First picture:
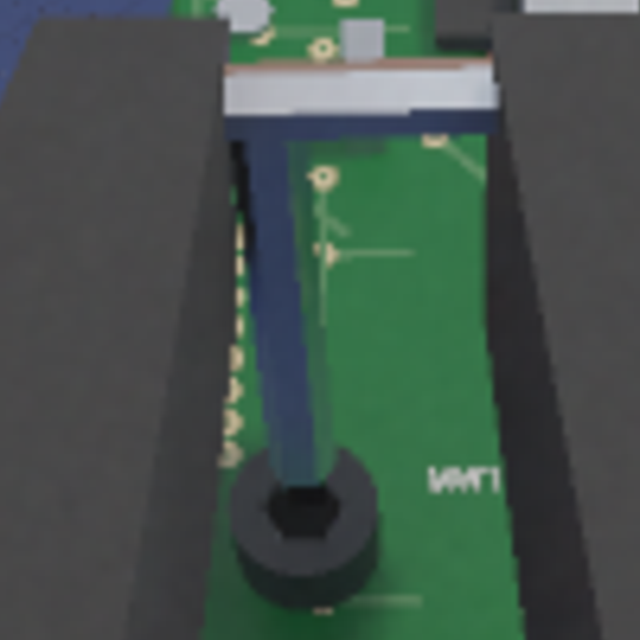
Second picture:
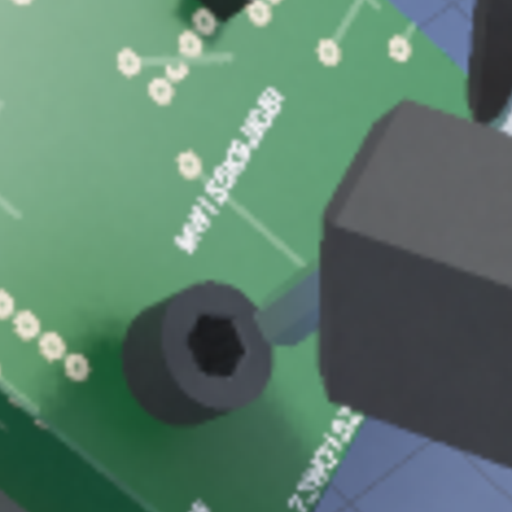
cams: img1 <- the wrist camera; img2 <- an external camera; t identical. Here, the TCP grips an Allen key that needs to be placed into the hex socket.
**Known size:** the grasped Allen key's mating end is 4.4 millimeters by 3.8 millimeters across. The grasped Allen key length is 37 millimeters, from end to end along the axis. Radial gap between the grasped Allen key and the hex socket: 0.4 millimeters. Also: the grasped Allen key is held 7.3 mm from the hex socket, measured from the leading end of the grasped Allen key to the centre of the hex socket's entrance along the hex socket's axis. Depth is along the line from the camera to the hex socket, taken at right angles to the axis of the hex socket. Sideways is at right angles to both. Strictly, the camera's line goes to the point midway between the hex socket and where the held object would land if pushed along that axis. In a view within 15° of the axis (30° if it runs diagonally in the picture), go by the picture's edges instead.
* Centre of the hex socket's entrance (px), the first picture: (303, 504)
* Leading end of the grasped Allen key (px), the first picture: (302, 464)
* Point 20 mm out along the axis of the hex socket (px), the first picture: (283, 362)
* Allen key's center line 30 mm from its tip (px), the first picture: (271, 164)
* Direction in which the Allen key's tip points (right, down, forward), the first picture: [0.05, 0.68, 0.73]
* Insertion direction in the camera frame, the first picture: [0.05, 0.58, 0.81]
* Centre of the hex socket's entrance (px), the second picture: (218, 345)
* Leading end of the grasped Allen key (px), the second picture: (278, 322)
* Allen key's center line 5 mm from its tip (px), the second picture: (308, 299)
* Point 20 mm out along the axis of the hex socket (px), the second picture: (366, 276)
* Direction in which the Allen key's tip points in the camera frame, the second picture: [-0.38, 0.20, 0.91]
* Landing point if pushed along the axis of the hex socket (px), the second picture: (226, 346)
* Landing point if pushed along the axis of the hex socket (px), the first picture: (309, 513)
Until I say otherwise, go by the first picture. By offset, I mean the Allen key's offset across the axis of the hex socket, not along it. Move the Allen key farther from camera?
Yes
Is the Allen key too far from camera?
No
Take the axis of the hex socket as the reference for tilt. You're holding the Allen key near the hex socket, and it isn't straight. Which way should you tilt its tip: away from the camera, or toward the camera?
away
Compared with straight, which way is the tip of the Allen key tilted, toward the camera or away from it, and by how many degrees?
Toward the camera, 7°
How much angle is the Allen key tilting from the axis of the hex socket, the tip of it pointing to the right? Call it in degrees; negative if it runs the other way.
-1
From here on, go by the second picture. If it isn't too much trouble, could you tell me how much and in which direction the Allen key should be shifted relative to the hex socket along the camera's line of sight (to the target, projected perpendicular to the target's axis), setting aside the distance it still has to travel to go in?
0.7 mm toward the camera
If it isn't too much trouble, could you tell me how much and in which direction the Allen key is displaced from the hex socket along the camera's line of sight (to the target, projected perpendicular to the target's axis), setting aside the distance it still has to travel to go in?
0.7 mm away from the camera
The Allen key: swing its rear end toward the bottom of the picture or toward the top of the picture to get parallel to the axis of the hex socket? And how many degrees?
Down, 6°
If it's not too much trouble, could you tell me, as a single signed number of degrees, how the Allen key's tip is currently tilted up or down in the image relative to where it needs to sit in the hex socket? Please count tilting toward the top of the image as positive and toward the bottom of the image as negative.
-6°
